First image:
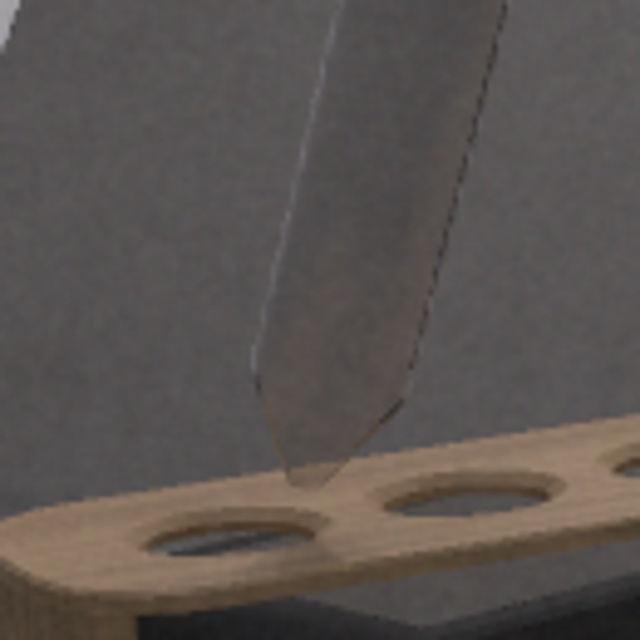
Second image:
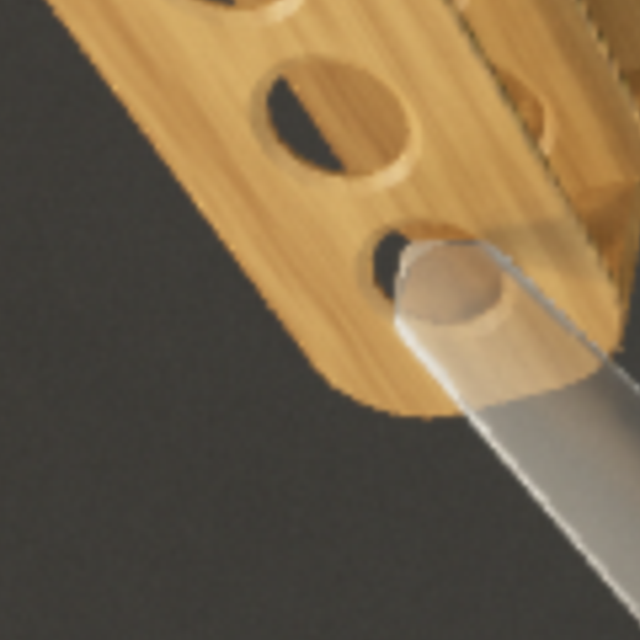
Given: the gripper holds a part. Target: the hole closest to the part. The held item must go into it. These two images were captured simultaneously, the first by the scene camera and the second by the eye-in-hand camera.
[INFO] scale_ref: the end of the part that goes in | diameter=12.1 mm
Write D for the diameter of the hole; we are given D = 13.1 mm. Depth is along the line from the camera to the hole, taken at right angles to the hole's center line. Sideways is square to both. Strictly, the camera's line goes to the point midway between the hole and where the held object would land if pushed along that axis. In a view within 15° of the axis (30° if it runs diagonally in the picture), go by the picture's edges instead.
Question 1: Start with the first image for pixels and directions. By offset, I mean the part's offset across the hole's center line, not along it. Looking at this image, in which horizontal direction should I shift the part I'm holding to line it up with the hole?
To the left.

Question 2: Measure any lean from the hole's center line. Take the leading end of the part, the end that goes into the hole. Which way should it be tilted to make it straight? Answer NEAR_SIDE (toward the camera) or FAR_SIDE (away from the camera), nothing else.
NEAR_SIDE

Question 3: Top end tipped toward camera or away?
toward

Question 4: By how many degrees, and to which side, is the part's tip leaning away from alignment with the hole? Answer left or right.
12 degrees, left

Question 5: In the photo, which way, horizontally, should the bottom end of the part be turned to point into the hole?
Right

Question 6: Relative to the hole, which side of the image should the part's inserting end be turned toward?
Right
